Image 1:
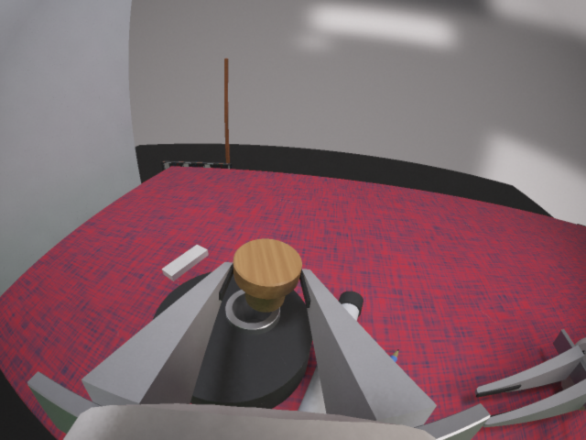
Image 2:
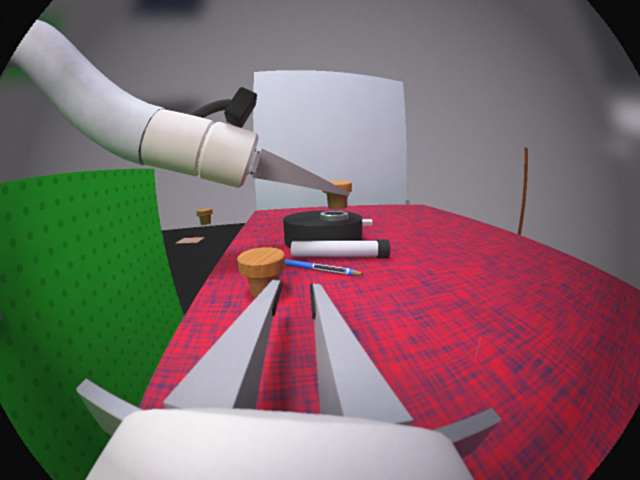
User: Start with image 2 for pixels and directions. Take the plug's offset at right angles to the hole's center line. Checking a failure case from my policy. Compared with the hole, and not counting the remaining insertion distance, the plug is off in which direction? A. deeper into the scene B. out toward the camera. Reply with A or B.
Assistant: B

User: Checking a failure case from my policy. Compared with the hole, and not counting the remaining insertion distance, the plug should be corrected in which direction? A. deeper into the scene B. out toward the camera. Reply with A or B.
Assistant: A

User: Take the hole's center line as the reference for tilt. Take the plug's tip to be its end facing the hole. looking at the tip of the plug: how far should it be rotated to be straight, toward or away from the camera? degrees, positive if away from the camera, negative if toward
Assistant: -6°

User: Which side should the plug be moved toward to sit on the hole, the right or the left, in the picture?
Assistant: left

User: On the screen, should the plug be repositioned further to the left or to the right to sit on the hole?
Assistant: It should be repositioned further to the left.
